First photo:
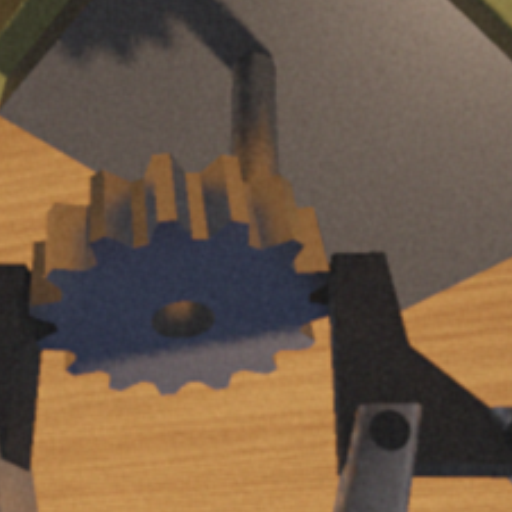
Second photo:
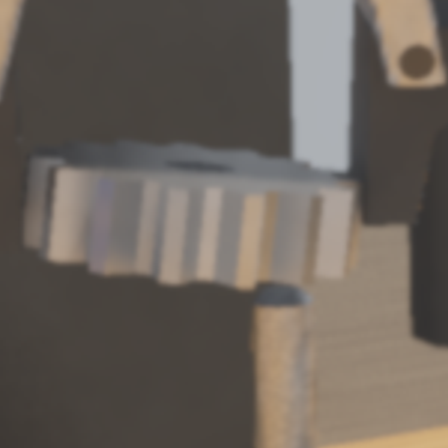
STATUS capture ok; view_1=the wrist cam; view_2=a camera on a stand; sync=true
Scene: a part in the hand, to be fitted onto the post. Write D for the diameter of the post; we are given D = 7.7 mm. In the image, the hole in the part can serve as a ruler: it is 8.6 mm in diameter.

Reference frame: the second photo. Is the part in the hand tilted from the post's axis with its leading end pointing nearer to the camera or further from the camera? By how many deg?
nearer, 1°

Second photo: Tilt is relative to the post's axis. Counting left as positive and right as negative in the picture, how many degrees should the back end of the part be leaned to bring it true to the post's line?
8°

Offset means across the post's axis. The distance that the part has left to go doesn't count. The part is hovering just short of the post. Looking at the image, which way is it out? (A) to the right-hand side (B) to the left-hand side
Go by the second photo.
B

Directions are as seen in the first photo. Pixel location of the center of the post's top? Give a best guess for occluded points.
(254, 236)

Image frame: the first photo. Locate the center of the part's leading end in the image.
(177, 258)

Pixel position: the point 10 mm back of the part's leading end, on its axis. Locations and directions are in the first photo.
(182, 316)

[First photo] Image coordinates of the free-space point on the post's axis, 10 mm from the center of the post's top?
(254, 292)

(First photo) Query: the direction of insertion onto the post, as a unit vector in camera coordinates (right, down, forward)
[0.07, -0.80, 0.59]

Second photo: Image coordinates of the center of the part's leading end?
(190, 251)

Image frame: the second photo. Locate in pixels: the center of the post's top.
(282, 288)

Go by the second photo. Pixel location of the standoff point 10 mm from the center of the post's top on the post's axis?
(280, 209)

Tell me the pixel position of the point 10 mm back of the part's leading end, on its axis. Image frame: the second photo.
(199, 171)

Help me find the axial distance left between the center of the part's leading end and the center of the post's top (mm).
5.1 mm

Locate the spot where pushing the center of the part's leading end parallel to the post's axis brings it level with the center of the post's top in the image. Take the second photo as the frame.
(192, 292)

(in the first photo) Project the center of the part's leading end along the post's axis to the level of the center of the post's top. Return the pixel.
(179, 230)
